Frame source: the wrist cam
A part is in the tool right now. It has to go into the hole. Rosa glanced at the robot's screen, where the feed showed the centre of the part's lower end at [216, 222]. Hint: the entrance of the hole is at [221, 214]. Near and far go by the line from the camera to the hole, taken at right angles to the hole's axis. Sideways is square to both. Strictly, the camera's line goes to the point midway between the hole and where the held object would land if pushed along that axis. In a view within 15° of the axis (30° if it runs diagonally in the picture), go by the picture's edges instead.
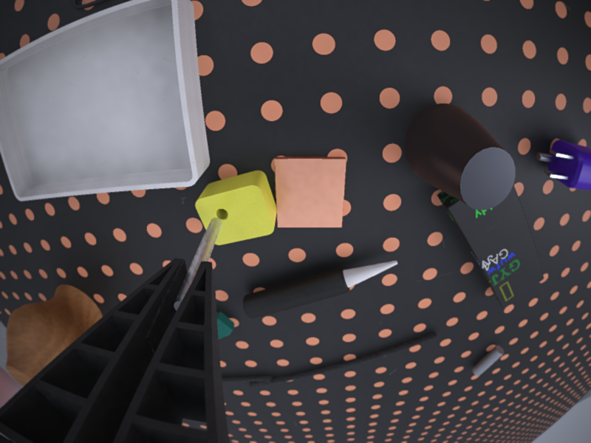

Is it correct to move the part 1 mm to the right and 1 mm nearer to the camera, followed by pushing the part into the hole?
No. Swing the part's rear end 4 degrees further from the camera, pivoting on its tip. Then make that move, and slide it straight in.
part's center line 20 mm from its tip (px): [207, 244]
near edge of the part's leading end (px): [218, 218]
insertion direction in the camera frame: [0.02, -0.52, 0.85]
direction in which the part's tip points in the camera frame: [-0.03, -0.47, 0.88]
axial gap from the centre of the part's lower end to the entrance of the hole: 8 mm
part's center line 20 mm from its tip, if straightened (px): [205, 246]
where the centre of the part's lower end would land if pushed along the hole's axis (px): [220, 215]
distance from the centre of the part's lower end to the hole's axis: 1 mm
